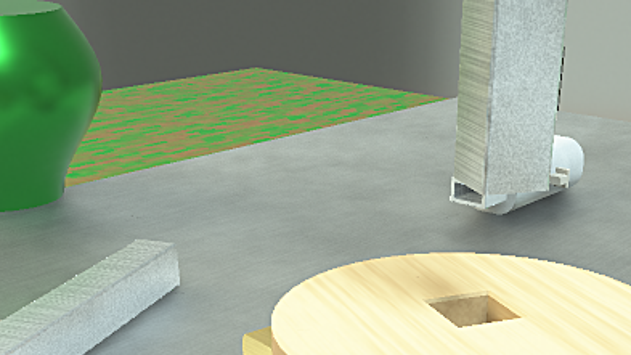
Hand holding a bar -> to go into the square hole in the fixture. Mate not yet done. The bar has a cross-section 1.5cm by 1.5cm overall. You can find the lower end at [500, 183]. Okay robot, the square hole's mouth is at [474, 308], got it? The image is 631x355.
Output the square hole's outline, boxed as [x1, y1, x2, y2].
[426, 291, 523, 326]
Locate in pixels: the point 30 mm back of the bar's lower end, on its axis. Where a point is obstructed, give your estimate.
[512, 21]
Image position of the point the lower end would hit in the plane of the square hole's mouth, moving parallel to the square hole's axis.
[490, 311]
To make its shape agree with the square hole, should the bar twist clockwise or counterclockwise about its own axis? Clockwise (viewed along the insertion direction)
counterclockwise
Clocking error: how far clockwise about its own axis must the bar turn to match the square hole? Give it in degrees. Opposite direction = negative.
-4
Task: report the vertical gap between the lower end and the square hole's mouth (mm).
27.6 mm
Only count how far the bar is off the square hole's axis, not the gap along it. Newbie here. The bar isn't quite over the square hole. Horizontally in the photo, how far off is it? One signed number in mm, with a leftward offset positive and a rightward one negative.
-3.5 mm
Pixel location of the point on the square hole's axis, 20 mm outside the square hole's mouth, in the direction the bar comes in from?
[480, 217]
